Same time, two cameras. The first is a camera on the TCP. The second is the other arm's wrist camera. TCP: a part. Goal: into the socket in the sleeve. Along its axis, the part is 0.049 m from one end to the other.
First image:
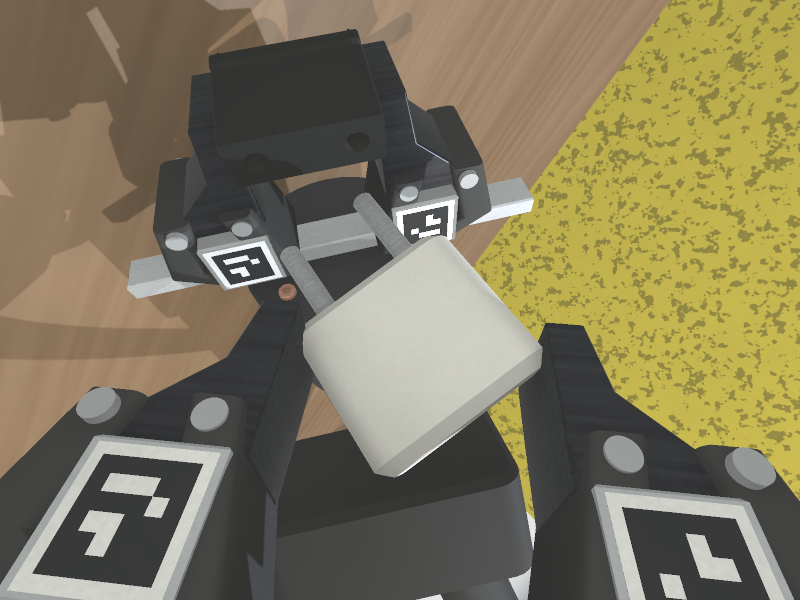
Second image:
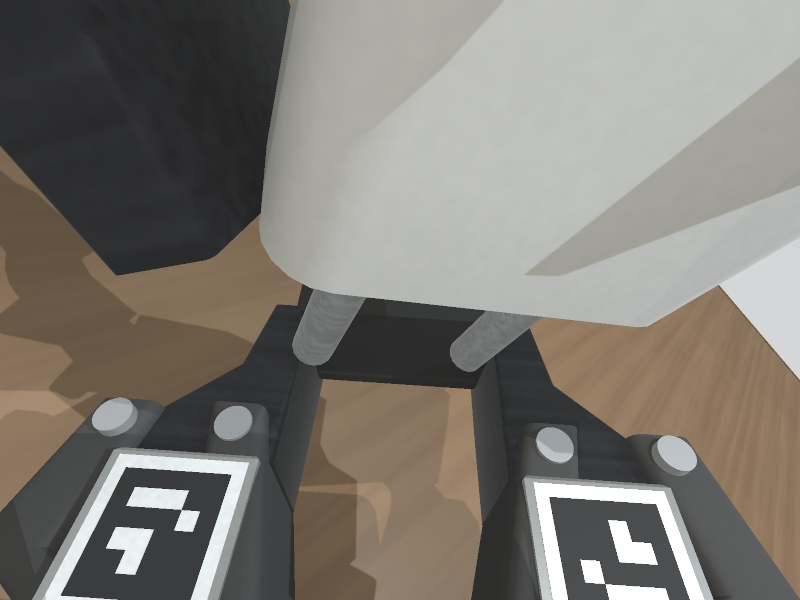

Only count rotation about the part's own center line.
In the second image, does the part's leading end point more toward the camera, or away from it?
away
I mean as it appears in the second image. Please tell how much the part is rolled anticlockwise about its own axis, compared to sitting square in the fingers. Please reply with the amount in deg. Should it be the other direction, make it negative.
13
